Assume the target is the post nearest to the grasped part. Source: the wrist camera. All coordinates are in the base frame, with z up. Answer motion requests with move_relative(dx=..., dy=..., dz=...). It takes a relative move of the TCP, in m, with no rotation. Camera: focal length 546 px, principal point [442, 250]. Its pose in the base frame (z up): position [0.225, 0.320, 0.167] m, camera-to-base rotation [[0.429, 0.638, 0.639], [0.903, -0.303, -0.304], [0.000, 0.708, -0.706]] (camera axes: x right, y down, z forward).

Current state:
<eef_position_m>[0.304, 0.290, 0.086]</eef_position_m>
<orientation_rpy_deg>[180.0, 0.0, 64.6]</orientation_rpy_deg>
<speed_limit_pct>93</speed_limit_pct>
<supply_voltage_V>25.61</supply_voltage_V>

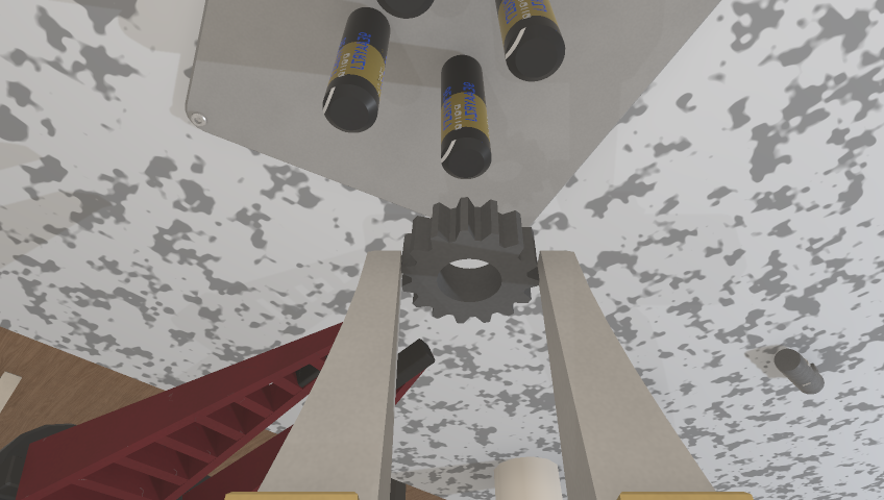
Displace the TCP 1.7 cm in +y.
move_relative(dx=0.000, dy=0.017, dz=0.000)
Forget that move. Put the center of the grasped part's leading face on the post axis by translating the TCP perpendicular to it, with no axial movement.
move_relative(dx=-0.003, dy=0.002, dz=0.000)
